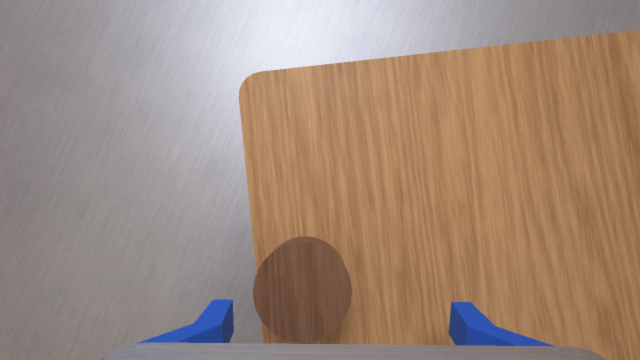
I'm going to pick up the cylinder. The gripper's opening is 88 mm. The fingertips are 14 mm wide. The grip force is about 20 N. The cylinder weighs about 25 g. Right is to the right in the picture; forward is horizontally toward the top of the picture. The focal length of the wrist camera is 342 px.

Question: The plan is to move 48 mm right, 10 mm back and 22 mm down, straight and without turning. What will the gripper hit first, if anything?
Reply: The cylinder
